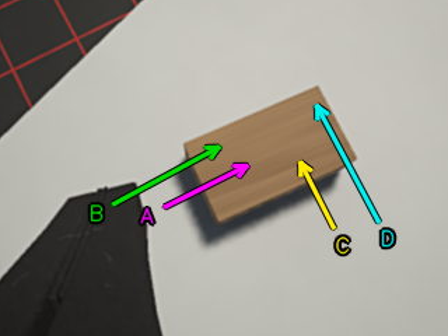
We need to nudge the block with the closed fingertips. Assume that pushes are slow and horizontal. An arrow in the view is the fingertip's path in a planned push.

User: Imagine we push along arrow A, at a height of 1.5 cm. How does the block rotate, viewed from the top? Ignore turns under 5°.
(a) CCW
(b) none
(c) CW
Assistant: b
